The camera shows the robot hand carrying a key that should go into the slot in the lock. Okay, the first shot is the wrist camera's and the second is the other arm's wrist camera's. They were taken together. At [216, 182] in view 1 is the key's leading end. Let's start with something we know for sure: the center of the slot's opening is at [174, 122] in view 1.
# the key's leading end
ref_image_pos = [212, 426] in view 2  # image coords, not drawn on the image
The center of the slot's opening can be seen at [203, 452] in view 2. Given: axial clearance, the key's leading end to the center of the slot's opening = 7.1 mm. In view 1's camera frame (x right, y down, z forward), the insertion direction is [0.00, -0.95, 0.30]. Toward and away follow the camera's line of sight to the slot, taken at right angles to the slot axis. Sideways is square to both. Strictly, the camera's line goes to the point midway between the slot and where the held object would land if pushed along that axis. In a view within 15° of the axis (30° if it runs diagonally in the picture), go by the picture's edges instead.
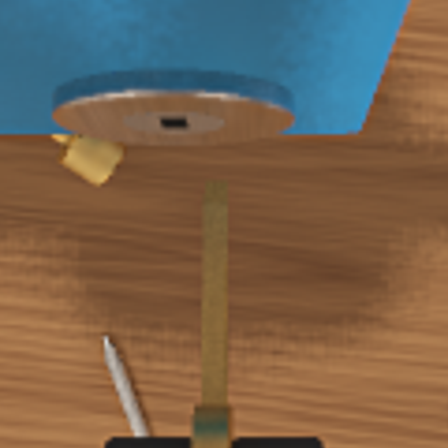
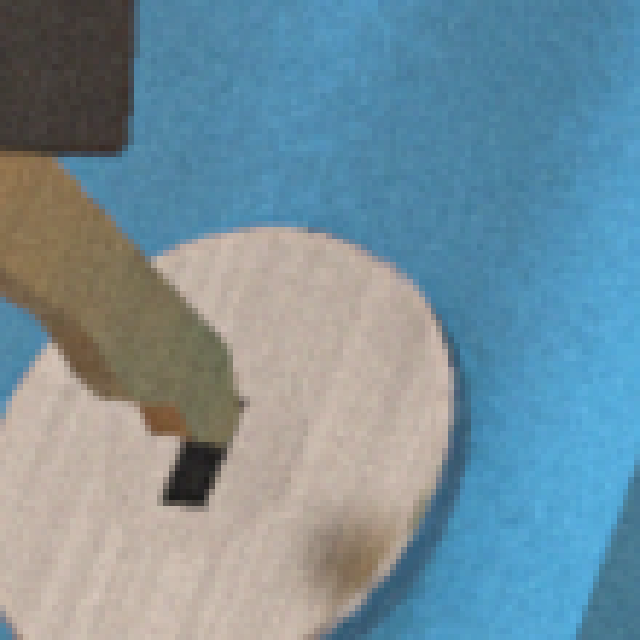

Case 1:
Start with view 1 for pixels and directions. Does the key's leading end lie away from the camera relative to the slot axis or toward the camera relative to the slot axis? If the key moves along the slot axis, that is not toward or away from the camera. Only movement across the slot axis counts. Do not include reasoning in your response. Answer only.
Away
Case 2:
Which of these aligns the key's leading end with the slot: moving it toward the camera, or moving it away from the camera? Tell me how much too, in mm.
Toward, 1 mm
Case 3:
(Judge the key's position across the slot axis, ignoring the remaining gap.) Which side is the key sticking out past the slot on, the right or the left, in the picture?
right
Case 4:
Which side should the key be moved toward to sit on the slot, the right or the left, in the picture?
left
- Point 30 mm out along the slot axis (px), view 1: [168, 378]
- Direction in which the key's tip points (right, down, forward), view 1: [0.00, -0.95, 0.30]
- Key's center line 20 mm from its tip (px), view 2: [22, 229]
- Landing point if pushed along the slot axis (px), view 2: [272, 487]
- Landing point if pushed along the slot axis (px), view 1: [217, 125]
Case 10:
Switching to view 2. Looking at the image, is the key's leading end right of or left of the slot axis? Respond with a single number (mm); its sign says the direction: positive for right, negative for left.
1
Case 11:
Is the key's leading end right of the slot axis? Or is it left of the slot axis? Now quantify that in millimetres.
Right, 1 mm
